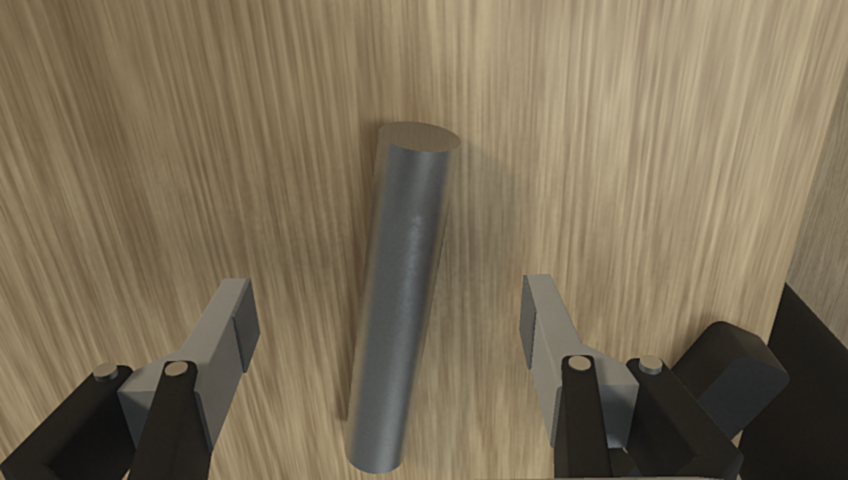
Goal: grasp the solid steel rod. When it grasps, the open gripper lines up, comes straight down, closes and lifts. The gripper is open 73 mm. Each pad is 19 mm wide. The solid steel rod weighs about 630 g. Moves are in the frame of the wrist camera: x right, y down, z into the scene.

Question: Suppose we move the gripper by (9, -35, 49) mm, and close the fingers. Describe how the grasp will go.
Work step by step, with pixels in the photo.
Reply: Open fingertips: (318, 192) and (525, 189)
Their height above the table: 5 mm
Way in: clear.
The fingers overlap it by 21 mm from their tips.
Width at the pads: 29 mm
Once gripped, the pads press on it about 10° from head-on.
Weight: about 630 g
Center of mass: (394, 315), 48 mm horizontally from the middle of where it's gripped
That's more twist than the pads can resist.
Answer: It swings in the fingers, since they grip too far from its center of mass.

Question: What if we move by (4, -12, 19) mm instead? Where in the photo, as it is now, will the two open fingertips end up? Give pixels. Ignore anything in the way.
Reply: (286, 259) and (524, 256)

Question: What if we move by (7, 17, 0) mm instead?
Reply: (283, 368) and (548, 364)

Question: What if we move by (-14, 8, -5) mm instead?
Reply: (200, 337) and (473, 333)

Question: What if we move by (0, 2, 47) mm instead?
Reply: (290, 299) and (499, 296)

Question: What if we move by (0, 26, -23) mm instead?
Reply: (230, 425) and (535, 421)

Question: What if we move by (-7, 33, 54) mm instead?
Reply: (276, 382) and (477, 379)

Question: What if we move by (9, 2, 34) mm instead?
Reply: (309, 300) and (531, 297)

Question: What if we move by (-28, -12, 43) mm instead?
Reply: (207, 257) and (419, 254)
